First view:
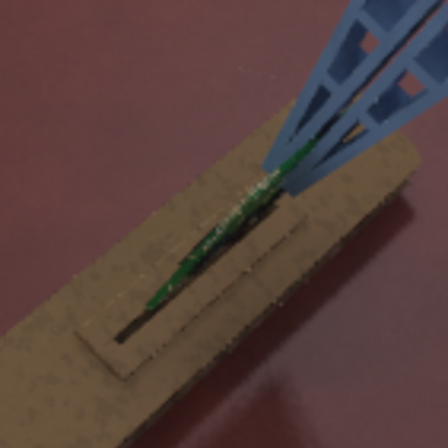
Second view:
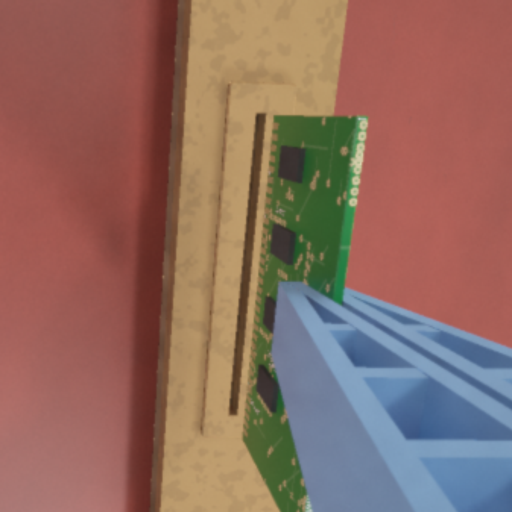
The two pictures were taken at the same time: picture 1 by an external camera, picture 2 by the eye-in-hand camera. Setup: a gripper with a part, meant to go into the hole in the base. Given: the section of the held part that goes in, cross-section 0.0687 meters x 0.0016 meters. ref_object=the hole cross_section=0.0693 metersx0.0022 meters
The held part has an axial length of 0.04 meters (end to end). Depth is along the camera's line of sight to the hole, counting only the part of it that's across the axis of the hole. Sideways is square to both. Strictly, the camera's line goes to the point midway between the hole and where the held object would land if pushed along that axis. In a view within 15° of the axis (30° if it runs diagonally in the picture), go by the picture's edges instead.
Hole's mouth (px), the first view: (199, 269)
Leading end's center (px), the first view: (229, 237)
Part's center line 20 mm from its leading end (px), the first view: (278, 183)
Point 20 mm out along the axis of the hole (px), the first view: (248, 216)
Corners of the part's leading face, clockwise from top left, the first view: (147, 303), (298, 172), (304, 177), (152, 309)
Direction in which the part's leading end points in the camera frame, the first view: [-0.53, 0.54, 0.65]
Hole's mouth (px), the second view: (246, 274)
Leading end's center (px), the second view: (260, 288)
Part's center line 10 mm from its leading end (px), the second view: (274, 301)
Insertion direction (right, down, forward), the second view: [-0.06, -0.30, 0.95]
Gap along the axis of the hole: 12.0 mm
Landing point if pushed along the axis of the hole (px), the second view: (245, 275)
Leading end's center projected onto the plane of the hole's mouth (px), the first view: (199, 269)

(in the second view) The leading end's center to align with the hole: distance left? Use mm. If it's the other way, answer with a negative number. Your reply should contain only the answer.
0.0
